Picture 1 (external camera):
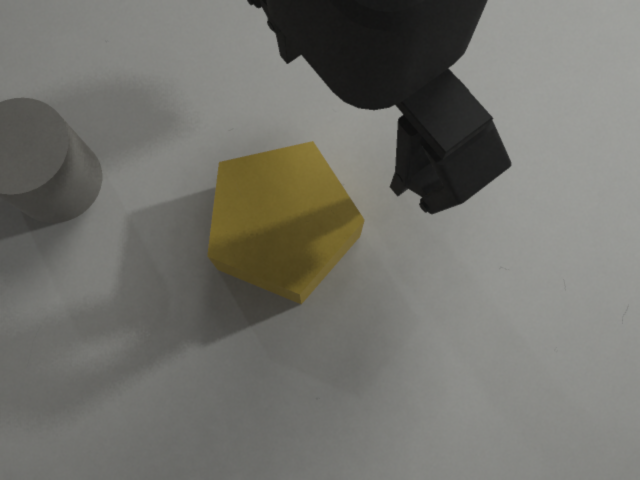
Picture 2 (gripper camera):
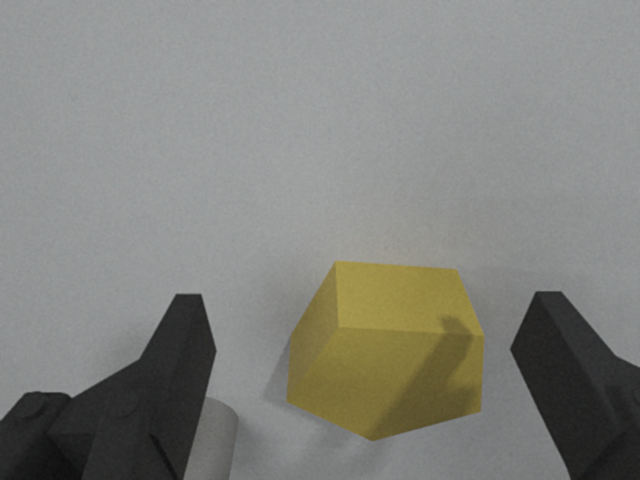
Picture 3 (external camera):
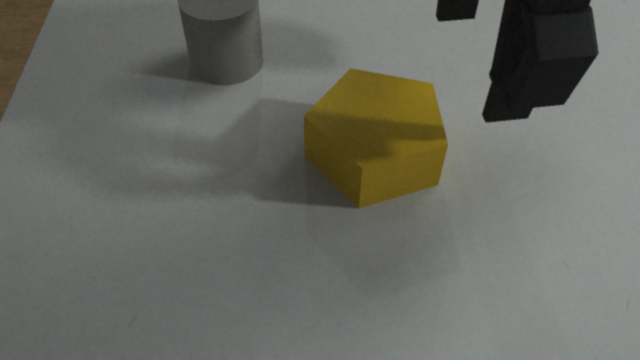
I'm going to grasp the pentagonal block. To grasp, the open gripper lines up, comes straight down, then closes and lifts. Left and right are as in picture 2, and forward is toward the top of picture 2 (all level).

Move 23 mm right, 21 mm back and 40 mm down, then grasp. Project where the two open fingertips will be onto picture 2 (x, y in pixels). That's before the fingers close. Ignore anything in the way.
[311, 276] and [521, 275]

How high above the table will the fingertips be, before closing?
6 mm

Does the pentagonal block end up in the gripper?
Yes

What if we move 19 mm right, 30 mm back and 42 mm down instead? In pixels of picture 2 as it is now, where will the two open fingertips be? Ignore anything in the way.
[300, 290] and [499, 289]

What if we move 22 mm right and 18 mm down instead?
[307, 272] and [577, 271]

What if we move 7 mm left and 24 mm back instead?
[197, 382] and [466, 381]
